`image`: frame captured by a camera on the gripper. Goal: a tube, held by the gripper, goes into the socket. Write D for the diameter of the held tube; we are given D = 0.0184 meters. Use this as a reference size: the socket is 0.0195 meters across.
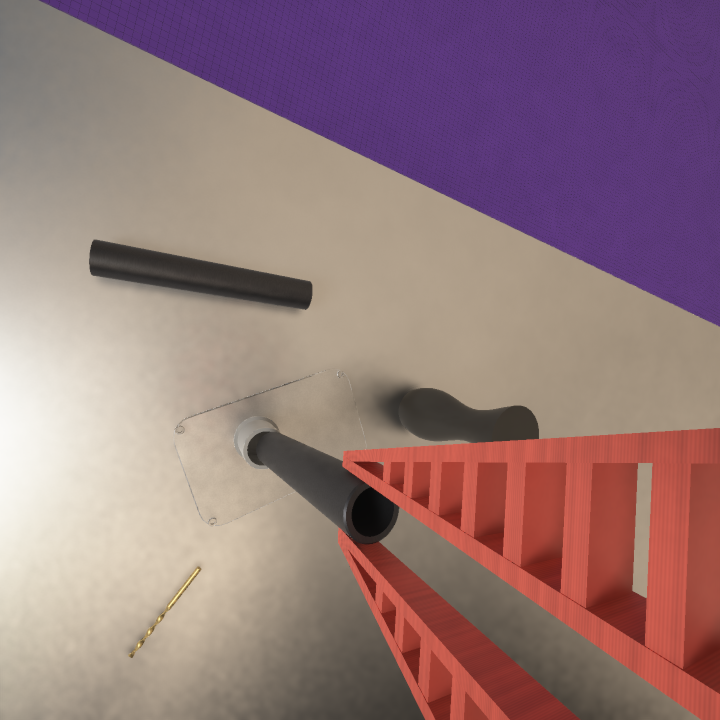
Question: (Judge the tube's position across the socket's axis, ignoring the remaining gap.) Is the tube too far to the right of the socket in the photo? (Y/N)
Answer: Y
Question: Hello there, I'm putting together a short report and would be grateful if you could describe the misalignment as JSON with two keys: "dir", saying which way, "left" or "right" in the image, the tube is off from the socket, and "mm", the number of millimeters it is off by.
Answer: {"dir": "right", "mm": 3.5}
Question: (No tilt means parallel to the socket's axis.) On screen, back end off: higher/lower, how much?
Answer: Higher, 5°
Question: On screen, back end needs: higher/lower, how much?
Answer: Lower, 5°
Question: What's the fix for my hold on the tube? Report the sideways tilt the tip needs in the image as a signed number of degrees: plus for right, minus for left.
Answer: 3°
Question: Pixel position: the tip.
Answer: [272, 448]
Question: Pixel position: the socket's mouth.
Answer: [265, 448]
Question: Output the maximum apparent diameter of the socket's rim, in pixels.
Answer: 36 px
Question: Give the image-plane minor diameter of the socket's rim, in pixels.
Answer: 33 px
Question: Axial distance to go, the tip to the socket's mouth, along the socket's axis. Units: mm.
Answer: 4.5 mm
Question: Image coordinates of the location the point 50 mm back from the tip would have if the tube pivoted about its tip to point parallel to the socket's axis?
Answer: [296, 476]
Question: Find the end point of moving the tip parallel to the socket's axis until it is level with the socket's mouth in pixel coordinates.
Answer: [271, 446]
